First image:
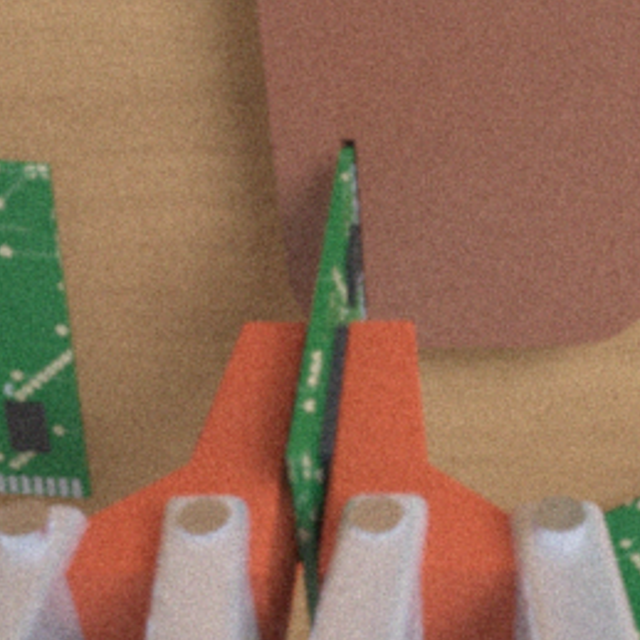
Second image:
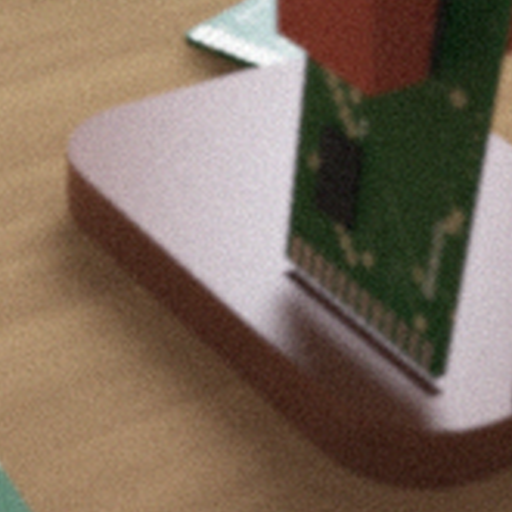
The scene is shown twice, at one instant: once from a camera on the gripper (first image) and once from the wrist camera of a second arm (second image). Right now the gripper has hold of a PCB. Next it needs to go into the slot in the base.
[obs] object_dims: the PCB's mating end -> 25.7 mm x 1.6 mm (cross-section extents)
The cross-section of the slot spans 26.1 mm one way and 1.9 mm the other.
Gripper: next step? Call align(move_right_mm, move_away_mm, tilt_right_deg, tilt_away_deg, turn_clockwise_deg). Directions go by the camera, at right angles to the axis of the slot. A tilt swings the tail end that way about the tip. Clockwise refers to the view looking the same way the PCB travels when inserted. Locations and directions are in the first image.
align(0.1, 0.0, 0, 0, 0)
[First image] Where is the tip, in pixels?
[353, 238]
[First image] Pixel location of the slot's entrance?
[354, 230]
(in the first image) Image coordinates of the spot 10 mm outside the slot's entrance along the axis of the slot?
[349, 270]
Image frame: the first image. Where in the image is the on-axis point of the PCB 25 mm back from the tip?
[338, 348]
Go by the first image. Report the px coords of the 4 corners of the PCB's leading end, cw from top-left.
[340, 147], [352, 147], [364, 320], [353, 320]
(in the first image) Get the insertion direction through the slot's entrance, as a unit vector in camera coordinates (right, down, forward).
[0.00, -0.61, 0.79]
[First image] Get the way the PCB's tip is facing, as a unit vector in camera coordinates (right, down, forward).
[0.00, -0.61, 0.79]
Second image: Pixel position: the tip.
[361, 315]
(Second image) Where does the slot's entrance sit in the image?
[359, 330]
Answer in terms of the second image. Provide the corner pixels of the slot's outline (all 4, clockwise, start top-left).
[280, 272], [294, 267], [445, 392], [431, 398]
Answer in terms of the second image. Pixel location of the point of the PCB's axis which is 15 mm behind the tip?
[378, 194]
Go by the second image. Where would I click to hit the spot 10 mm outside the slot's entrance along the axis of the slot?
[370, 251]
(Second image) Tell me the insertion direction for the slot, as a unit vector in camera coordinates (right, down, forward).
[-0.03, 0.79, 0.61]
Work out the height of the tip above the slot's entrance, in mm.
1.9
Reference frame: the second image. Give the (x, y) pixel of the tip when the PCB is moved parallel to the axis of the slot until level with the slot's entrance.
[358, 330]
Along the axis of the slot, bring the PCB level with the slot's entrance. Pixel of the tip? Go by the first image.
[354, 230]
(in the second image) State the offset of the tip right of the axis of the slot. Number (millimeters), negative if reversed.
0.0
